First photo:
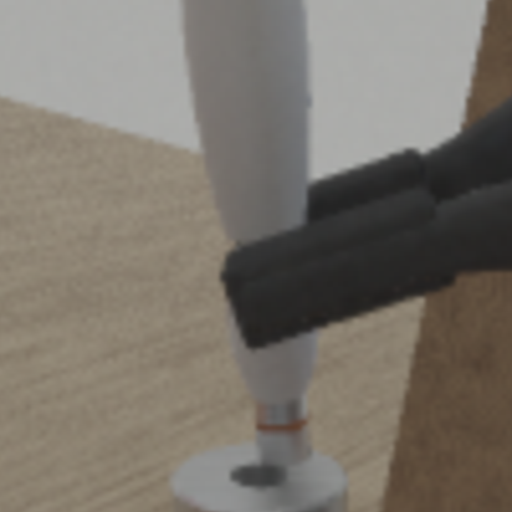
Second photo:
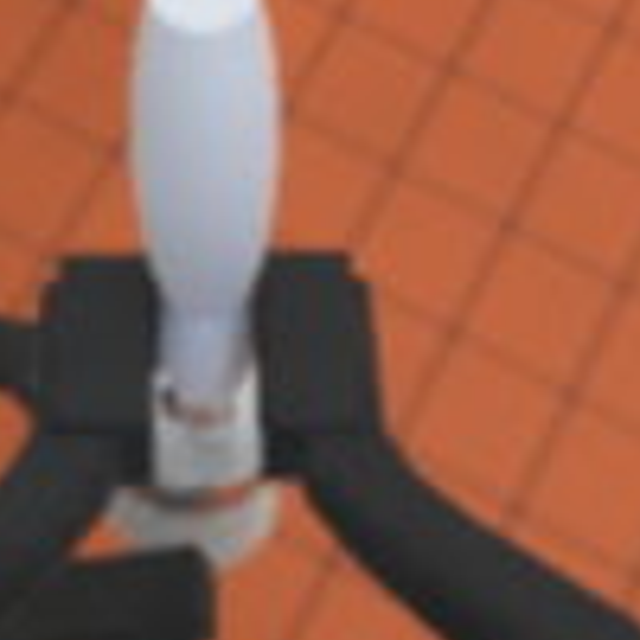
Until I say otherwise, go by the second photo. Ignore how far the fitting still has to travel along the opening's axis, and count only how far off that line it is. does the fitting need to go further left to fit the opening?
yes

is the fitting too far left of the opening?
no

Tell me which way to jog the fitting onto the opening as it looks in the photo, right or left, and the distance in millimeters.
Left, 1.3 millimeters

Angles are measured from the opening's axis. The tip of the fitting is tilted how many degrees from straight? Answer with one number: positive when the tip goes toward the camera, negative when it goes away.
+5°

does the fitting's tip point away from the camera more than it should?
no

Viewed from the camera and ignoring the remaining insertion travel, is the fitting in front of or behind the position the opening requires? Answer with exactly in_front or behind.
in_front

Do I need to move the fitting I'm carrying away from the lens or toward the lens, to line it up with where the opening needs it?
I need to move it away from the lens.
